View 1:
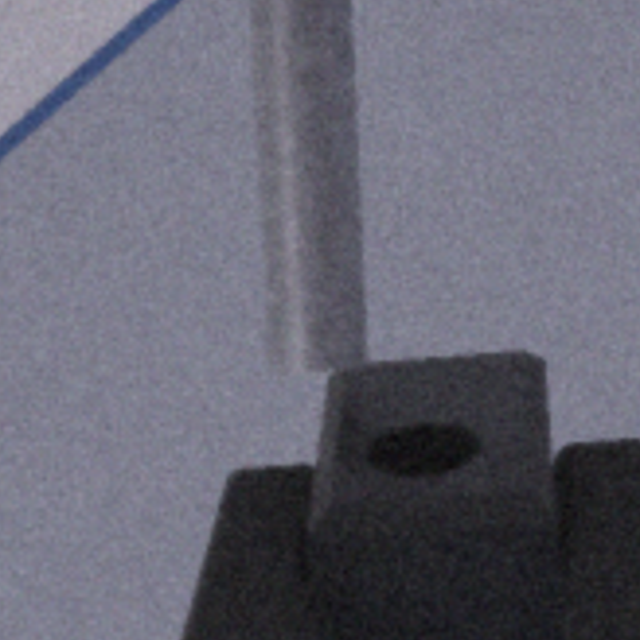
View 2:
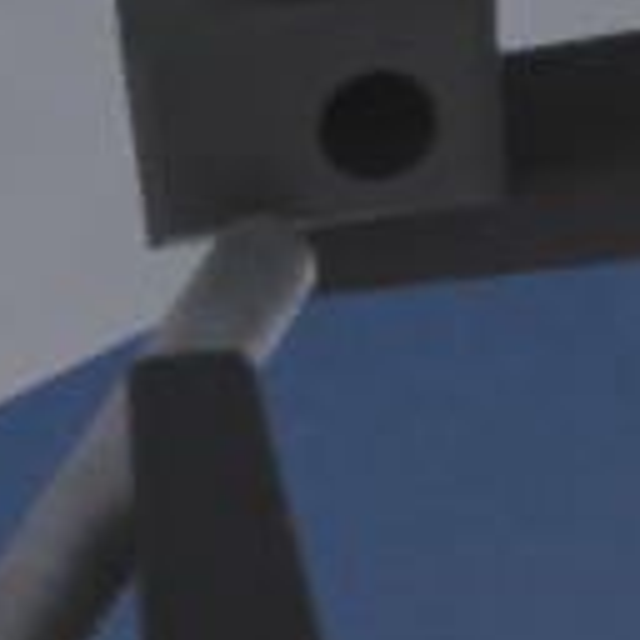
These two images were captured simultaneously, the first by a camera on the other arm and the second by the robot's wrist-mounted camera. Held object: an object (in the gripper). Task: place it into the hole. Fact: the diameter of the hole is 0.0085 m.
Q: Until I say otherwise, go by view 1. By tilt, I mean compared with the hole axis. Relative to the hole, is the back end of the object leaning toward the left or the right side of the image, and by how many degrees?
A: Toward the right side, 4.7 degrees
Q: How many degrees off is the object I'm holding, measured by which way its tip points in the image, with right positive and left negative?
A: -4.7°
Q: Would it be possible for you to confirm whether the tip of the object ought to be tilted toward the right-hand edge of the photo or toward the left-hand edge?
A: It ought to be tilted toward the right-hand edge.
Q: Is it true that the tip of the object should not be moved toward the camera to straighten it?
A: Yes
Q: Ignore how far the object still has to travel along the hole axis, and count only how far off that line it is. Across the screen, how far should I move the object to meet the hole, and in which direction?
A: 7 mm to the right
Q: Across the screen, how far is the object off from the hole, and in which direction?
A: 7 mm to the left
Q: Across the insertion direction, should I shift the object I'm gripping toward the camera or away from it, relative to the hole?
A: I should shift it toward the camera.
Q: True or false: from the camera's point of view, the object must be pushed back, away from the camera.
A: False
